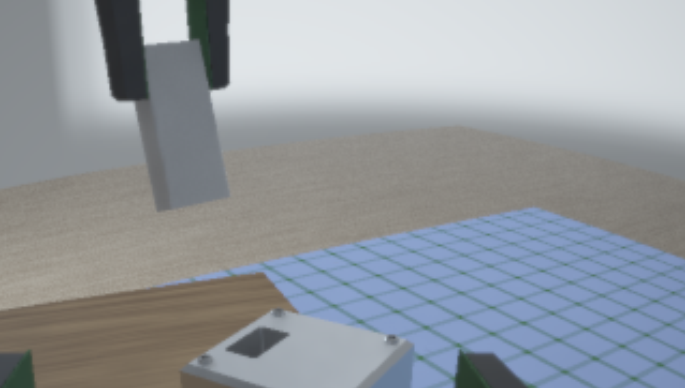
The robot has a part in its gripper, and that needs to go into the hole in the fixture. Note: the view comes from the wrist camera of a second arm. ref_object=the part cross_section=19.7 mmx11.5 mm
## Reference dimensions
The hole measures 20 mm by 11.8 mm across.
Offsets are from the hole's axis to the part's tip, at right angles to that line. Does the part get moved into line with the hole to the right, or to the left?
right

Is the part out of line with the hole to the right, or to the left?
left

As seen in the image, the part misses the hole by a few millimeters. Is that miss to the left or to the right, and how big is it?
To the left, 16.7 mm

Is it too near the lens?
No

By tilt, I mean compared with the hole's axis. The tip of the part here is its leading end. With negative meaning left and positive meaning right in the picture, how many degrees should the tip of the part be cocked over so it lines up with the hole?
-8°

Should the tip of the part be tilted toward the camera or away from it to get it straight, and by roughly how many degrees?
Away from the camera, 13°

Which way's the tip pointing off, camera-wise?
Toward the camera.
